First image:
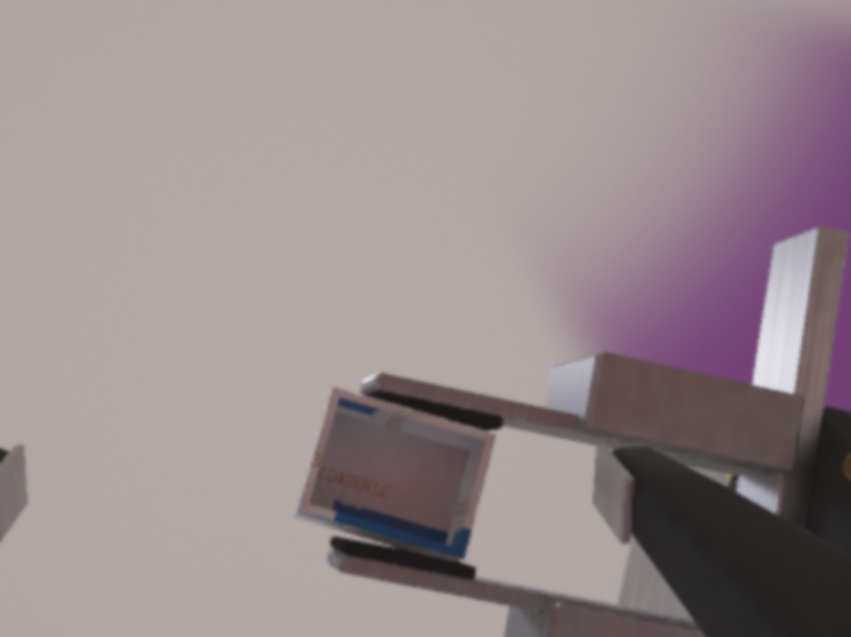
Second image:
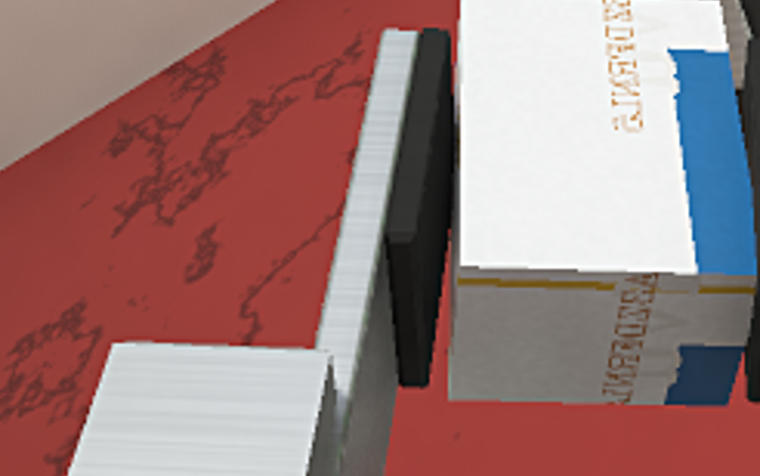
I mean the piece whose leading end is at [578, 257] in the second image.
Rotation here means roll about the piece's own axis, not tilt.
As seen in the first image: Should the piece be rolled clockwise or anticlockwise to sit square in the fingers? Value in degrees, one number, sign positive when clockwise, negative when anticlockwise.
-4.9
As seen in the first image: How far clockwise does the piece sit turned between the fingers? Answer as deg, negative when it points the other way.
4.9
